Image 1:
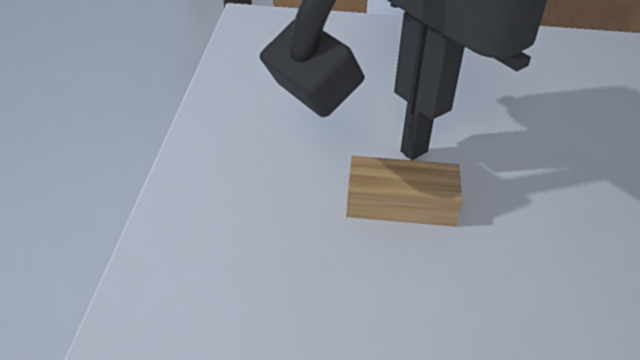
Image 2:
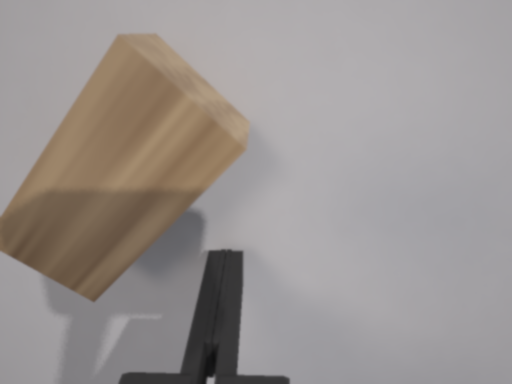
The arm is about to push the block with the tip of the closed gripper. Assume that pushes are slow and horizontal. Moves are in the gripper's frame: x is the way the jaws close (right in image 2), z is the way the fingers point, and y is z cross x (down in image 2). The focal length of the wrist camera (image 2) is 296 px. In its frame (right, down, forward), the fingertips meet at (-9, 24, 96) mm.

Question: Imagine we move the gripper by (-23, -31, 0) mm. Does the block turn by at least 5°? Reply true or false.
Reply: false
